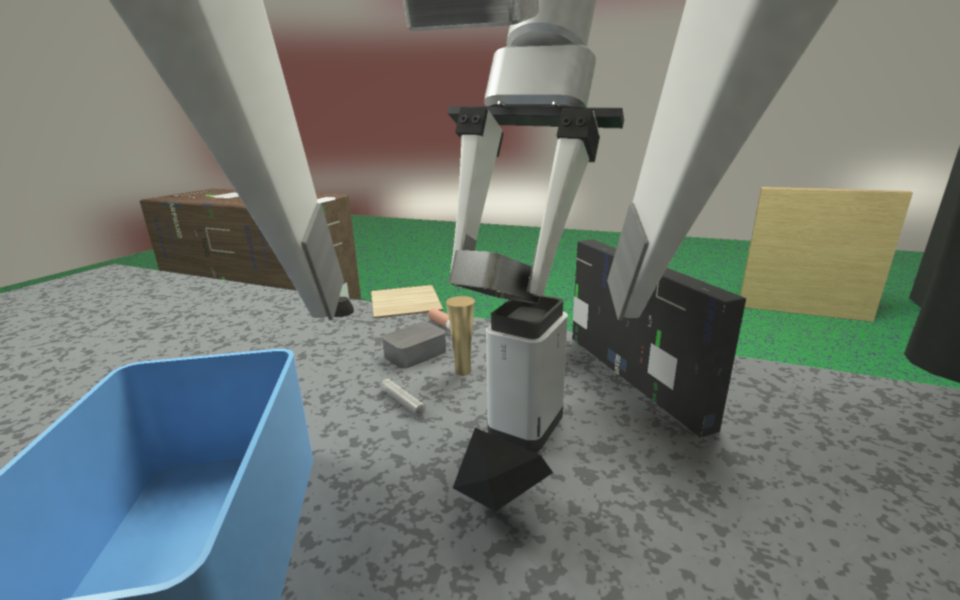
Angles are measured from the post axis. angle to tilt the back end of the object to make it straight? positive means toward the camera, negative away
+25°

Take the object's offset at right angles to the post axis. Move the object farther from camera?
Yes

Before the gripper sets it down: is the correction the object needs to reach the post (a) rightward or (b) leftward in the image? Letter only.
a

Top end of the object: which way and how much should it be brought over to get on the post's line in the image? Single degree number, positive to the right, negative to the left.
-11°
